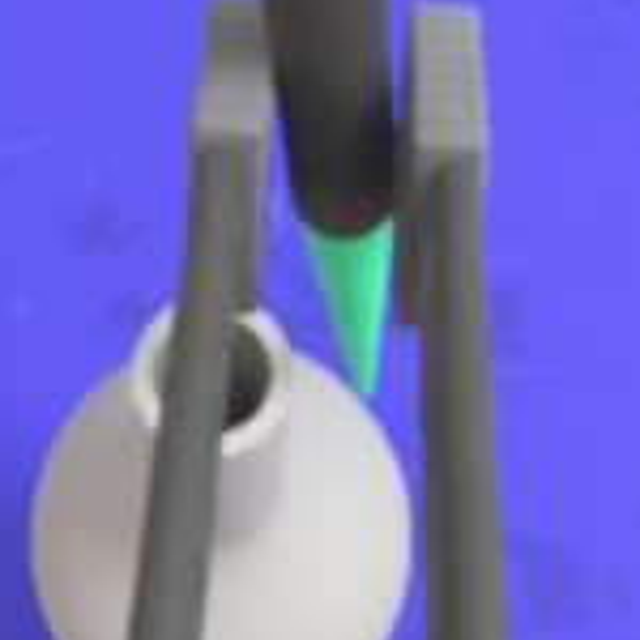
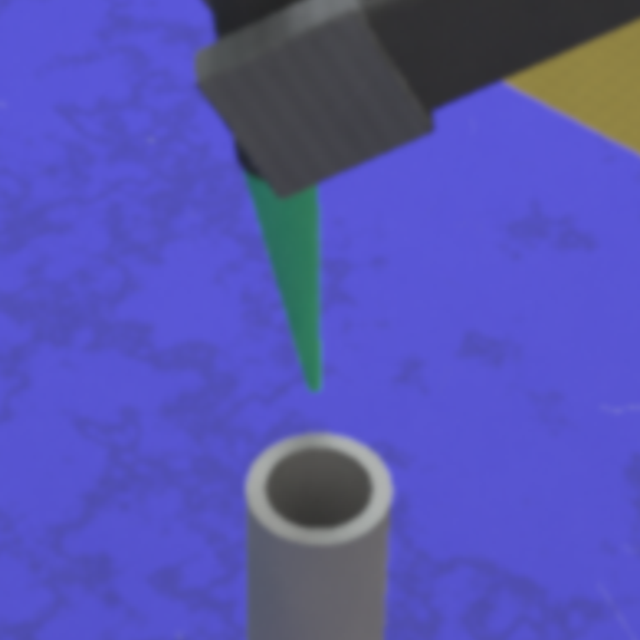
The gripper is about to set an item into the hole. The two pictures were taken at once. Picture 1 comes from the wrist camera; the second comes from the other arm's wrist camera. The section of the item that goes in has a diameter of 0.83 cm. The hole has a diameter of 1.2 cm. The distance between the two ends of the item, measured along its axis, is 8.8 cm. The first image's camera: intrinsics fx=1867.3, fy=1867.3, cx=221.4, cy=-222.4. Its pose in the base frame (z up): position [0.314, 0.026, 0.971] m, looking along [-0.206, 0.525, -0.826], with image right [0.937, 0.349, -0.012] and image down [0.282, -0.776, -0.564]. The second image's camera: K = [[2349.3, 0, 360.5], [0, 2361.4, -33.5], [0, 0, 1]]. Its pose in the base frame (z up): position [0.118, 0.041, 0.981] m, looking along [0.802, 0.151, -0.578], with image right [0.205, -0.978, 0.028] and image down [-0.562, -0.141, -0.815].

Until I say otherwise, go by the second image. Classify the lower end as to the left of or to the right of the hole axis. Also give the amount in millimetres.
left, 0.8 mm

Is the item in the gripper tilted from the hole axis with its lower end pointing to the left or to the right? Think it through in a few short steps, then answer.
Lower end at (314, 386)
50 mm back along its center line: (266, 73)
If it were straight, that would be at (322, 38)
The difference has a component of 54.2 px to the left
At about 9.81 px/mm, that's 54.2 / 9.81 = 5.5 mm
Its tail end leans asin(5.5 / 50) = 6° that way, so its lower end points to the right
Answer: right

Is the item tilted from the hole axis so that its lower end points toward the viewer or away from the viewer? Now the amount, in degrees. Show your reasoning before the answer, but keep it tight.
Lower end at (314, 386)
50 mm back along its center line: (266, 73)
If it were straight, that would be at (322, 38)
The difference has a component of 31.4 px toward the viewer
At about 6.01 px/mm, that's 31.4 / 6.01 = 5.2 mm
Its tail end leans asin(5.2 / 50) = 6° that way, so its lower end points away from the viewer
Answer: away, 6°

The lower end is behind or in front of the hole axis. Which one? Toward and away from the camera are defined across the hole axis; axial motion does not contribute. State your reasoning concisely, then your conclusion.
The second image: lower end at (314, 386), hole at (319, 487)
The first image: lower end at (363, 387), hole at (212, 373)
Let g be the gap along the axis, d the offset away from the second image's camera, and s the offset to the right in the second image
s ≈ -0.8 mm
In the second image it looks 11.3 mm out along the axis: 0.67 g + 0.74 d = 11.3
In the first image it looks 14.8 mm across the axis (right is positive): 0.98 d - 0.21 s = 14.8
Solving: g = 0.4 mm, d = 14.9 mm
Answer: behind
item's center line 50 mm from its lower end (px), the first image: (337, 121)
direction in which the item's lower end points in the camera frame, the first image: [0.10, 0.66, 0.74]
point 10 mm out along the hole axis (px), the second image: (320, 423)
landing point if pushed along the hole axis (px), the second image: (314, 388)
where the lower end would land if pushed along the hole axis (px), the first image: (363, 387)

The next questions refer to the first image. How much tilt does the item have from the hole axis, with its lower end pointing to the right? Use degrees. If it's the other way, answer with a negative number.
6
